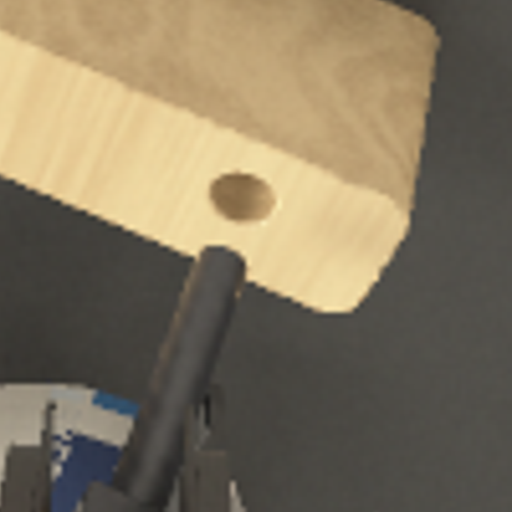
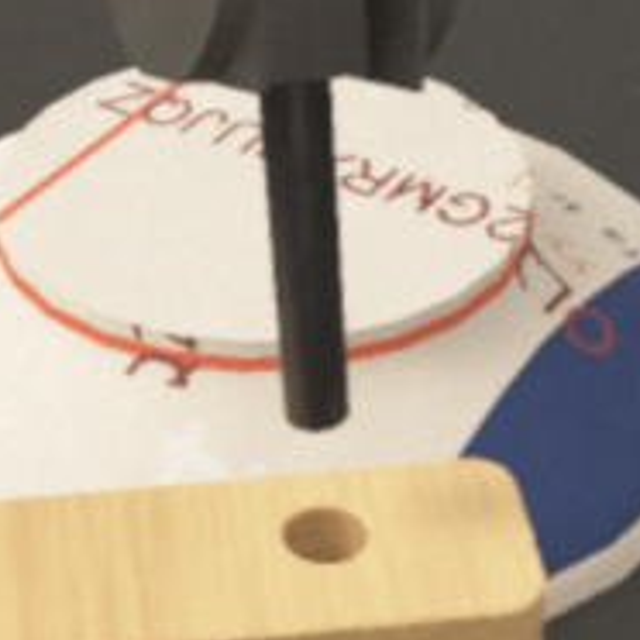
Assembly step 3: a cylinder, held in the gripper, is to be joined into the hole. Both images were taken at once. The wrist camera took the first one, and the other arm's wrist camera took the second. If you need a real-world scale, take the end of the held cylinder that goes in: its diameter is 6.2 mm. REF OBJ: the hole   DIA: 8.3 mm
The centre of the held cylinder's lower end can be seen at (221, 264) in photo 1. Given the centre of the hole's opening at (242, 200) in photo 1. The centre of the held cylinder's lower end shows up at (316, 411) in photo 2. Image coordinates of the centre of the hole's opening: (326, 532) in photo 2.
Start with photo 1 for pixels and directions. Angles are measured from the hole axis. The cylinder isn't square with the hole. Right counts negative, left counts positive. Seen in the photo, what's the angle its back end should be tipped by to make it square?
-3.1°

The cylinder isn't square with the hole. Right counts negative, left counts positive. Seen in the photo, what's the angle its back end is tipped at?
3.1°

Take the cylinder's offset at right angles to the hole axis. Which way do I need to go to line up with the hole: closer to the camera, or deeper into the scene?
Deeper into the scene.

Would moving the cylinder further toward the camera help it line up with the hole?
No

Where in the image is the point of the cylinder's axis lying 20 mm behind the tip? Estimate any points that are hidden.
(175, 393)

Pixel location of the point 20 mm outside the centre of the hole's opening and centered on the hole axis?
(209, 318)

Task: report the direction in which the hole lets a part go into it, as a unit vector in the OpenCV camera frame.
[0.21, -0.55, 0.81]

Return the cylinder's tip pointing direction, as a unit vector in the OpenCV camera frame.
[0.26, -0.54, 0.80]

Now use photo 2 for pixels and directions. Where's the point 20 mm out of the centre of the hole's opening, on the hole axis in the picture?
(326, 367)

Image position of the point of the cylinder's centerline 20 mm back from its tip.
(304, 232)

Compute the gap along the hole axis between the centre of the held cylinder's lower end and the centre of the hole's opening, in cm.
1.34

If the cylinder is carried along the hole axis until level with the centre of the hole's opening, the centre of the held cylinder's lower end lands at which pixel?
(317, 519)

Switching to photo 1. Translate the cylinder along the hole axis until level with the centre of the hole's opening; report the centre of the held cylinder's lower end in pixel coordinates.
(243, 187)
